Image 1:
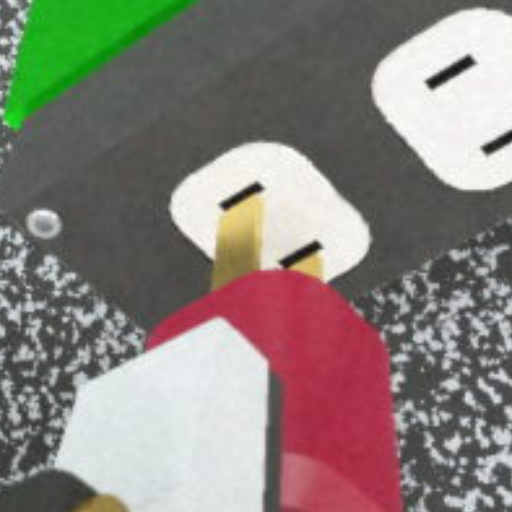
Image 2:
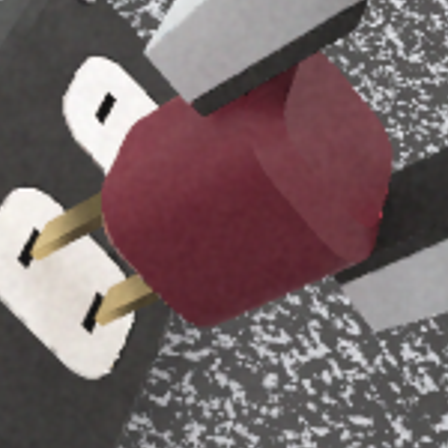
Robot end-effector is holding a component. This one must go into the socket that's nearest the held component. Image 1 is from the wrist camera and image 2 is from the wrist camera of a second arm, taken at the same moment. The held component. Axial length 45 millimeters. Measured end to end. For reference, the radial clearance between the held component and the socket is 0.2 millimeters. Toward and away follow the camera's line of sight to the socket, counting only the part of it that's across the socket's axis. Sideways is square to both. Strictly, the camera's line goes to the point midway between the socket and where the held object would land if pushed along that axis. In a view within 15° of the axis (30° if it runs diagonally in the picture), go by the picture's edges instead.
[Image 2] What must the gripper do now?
It's lined up and straight, so slide it straight in.

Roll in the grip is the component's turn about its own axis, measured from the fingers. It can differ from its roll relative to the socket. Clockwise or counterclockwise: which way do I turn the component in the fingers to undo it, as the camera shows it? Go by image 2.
clockwise
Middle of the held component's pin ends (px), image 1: (271, 236)
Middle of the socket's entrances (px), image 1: (271, 226)
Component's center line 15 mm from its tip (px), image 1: (268, 324)
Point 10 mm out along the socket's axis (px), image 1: (269, 282)
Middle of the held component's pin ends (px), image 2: (72, 275)
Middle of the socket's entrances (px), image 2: (62, 280)
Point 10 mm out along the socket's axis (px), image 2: (114, 254)
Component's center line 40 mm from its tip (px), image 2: (305, 154)
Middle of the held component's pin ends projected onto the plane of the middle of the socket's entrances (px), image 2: (63, 280)
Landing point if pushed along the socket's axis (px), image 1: (271, 226)
